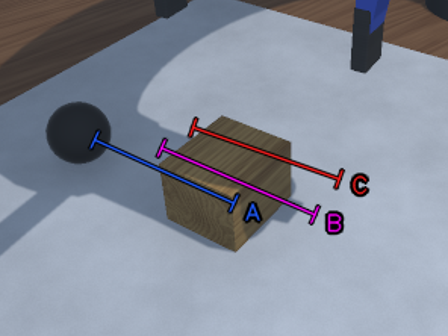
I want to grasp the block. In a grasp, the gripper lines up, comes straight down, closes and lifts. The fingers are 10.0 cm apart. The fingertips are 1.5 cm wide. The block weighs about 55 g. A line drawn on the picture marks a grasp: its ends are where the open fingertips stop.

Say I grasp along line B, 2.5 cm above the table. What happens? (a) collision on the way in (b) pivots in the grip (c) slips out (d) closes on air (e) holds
e
